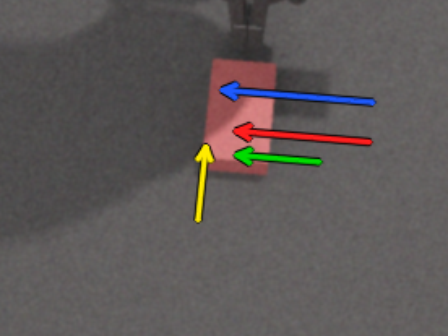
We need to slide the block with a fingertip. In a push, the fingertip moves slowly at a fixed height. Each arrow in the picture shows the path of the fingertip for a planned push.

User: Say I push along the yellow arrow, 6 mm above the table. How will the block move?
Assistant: It slides, and turns clockwise by about 10° (seen from above).

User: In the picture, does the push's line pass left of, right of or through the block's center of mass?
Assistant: Left of it

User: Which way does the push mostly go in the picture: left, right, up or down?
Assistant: up
